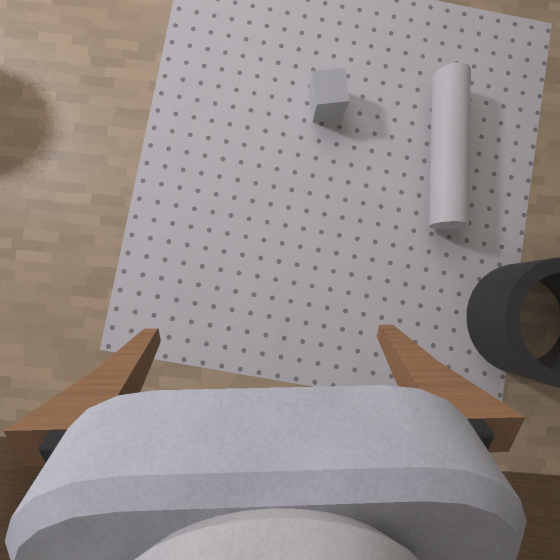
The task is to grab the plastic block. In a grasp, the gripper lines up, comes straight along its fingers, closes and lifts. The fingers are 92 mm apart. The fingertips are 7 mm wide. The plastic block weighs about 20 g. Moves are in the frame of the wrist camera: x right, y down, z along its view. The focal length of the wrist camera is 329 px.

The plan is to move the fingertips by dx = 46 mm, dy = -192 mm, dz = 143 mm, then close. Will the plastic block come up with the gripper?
Yes

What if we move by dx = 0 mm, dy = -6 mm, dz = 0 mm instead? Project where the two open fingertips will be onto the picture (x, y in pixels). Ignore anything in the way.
[159, 320] and [377, 316]

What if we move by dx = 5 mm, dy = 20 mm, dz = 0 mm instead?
[172, 381] and [390, 376]
